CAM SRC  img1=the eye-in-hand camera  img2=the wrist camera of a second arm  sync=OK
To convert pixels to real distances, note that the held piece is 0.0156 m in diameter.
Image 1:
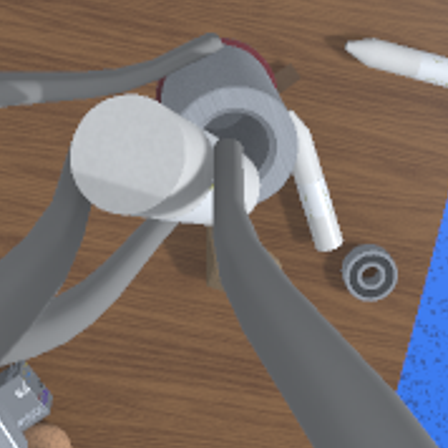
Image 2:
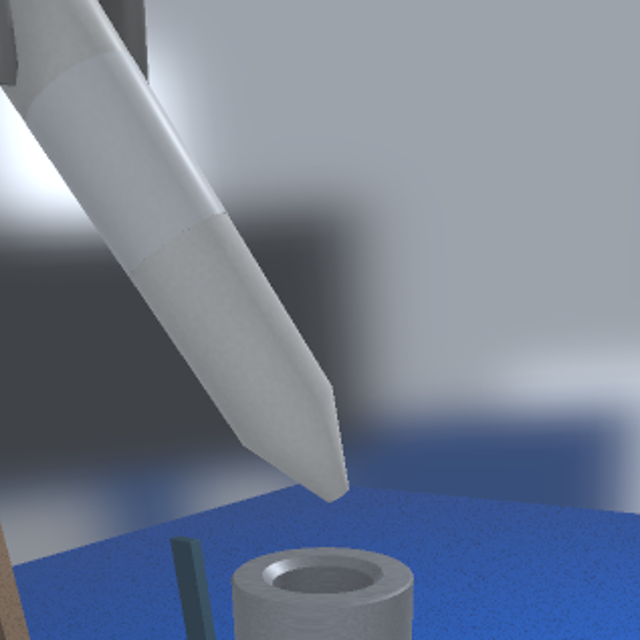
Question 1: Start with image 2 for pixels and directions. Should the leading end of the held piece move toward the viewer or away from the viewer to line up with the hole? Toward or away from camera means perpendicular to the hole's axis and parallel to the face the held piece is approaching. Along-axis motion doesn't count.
away
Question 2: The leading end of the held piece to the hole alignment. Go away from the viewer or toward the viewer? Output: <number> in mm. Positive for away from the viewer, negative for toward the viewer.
3.5
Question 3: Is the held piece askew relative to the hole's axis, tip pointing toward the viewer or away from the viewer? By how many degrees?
away, 1°
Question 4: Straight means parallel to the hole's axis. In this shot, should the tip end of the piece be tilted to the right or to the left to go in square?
It should be tilted to the left.
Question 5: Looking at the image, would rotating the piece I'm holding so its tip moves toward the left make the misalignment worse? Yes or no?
No
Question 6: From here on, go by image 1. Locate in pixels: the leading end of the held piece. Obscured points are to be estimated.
(233, 190)
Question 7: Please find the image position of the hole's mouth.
(234, 149)
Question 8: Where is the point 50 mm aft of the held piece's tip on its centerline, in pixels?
(180, 172)
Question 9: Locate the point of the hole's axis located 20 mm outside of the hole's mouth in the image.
(245, 184)
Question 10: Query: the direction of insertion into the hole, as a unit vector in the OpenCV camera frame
[-0.11, -0.23, 0.97]
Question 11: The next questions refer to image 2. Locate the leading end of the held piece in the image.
(338, 495)
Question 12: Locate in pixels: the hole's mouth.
(323, 573)
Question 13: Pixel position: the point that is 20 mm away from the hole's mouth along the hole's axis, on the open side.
(321, 450)
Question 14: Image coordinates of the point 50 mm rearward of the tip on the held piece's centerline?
(132, 174)
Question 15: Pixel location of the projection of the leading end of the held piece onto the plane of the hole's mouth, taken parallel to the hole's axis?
(338, 580)
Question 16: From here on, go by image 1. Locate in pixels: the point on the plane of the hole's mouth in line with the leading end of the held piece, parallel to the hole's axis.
(226, 165)
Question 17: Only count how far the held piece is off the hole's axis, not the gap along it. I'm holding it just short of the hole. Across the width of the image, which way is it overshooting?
To the left.
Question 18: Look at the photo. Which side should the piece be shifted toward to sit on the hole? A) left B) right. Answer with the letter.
B
